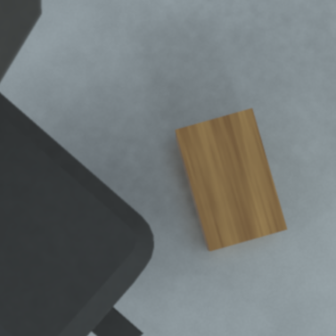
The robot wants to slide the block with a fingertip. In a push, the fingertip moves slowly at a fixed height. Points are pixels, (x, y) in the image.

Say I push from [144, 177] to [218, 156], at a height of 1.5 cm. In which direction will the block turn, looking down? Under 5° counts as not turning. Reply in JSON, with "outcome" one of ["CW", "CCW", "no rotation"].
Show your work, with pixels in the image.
In the image, it goes mostly right.
The center of mass is at [228, 182].
The push's line passes above the center of mass.
Pushing right, above the center of mass, turns it clockwise.
Answer: {"outcome": "CW"}
